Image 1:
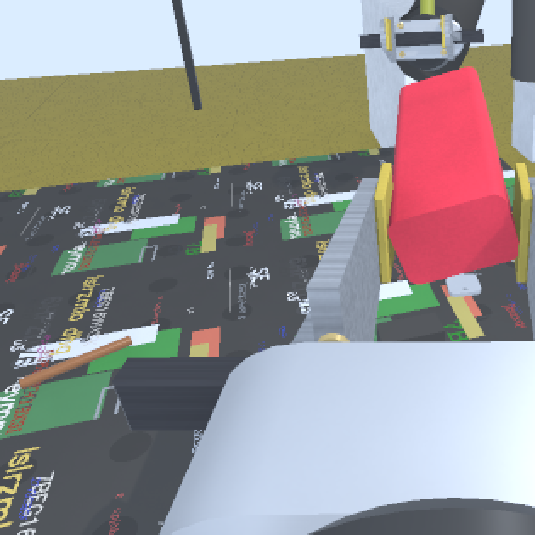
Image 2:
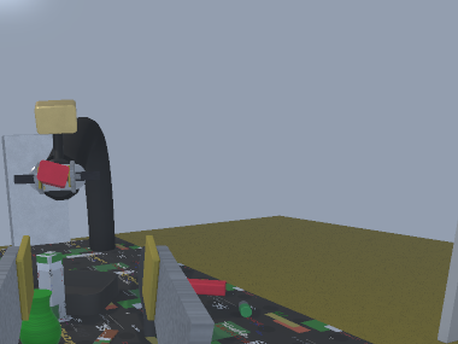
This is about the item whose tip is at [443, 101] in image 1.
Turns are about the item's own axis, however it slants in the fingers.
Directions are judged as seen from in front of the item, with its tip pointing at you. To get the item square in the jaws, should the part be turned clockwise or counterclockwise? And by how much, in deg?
Counterclockwise, 17°

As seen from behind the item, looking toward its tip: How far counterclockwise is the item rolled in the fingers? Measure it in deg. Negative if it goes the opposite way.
17

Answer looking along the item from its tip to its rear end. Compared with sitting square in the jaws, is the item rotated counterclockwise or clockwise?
Clockwise

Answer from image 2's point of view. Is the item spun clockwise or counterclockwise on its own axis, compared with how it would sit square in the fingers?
Clockwise
